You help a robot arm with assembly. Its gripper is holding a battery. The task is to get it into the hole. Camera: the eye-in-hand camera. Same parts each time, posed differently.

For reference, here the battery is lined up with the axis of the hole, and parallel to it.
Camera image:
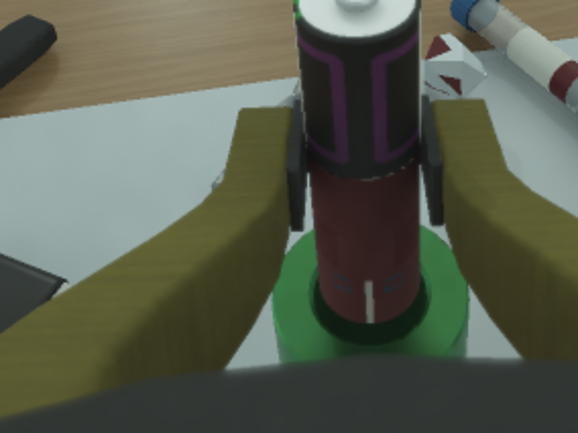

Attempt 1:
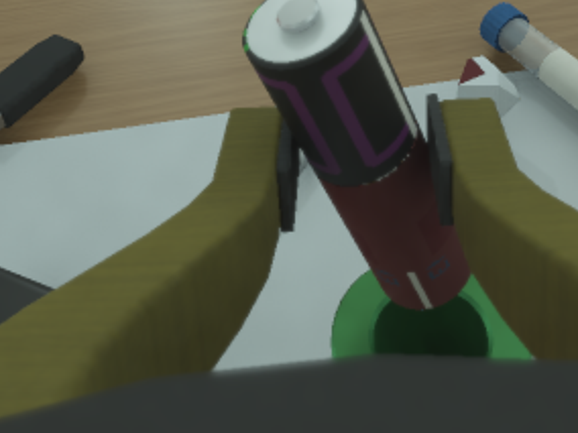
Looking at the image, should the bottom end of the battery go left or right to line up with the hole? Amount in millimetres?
right, 0.8 mm
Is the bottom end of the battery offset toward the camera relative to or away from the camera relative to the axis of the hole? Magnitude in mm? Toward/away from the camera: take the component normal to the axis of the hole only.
away, 5.9 mm

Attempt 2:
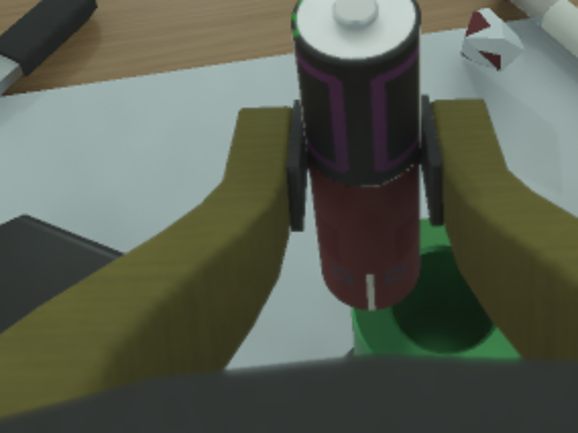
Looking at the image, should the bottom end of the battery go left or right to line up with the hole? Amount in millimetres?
right, 10.9 mm
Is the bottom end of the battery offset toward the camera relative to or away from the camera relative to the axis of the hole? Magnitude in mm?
toward, 1.2 mm

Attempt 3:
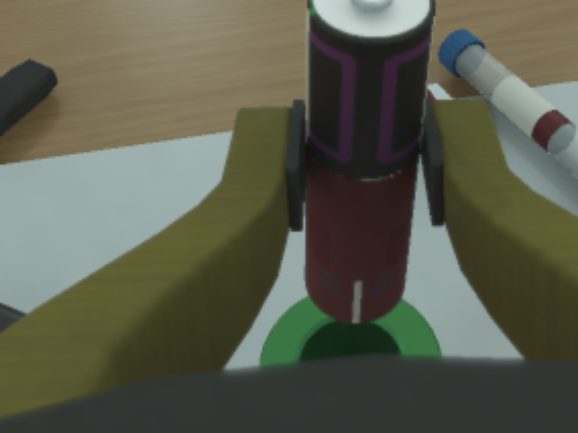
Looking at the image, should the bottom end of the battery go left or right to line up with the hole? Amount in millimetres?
left, 1.5 mm
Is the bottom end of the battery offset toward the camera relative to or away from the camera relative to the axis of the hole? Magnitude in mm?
away, 0.9 mm

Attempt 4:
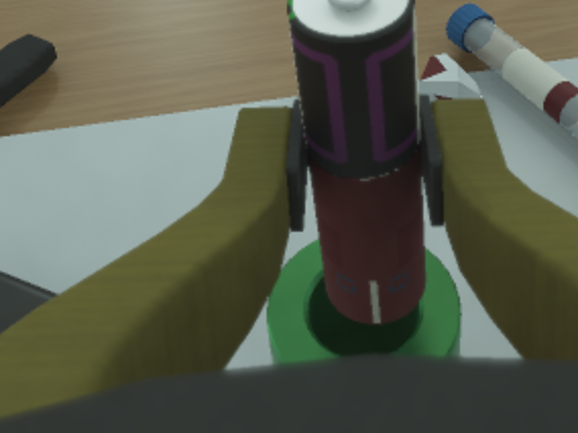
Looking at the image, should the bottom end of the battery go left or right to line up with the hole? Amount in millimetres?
left, 1.9 mm
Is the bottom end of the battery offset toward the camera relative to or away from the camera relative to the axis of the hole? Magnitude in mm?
toward, 0.5 mm

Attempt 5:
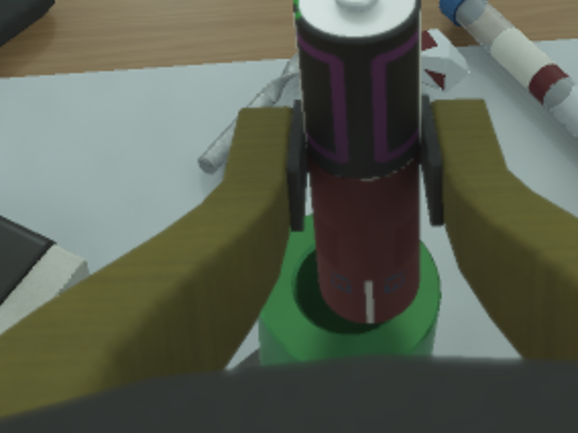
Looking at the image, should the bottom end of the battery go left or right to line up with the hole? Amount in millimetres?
left, 3.0 mm
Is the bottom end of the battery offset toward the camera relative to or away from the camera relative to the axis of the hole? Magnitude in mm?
toward, 5.5 mm

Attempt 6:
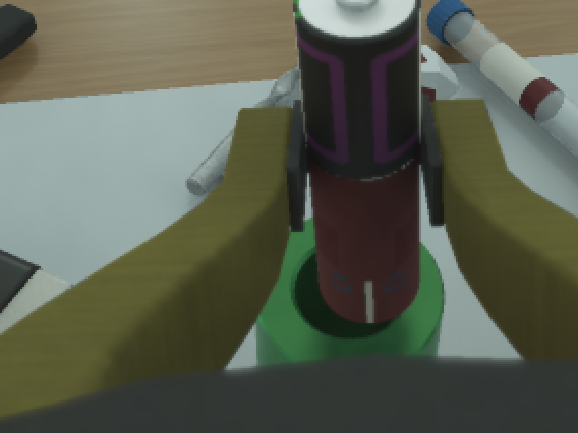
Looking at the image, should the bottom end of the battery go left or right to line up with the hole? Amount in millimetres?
left, 2.8 mm
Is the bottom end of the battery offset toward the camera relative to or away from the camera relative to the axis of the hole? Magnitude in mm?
toward, 3.2 mm

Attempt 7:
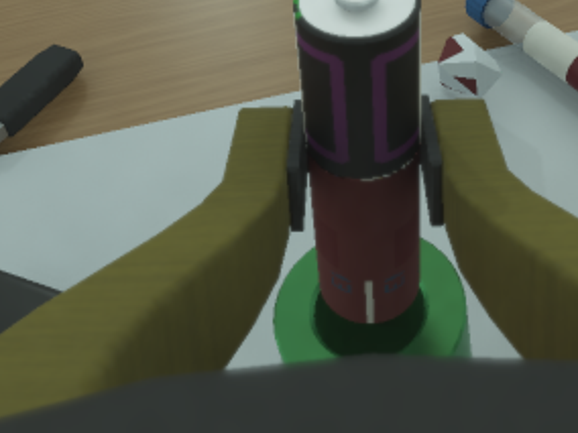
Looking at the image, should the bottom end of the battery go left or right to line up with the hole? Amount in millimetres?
left, 0.9 mm
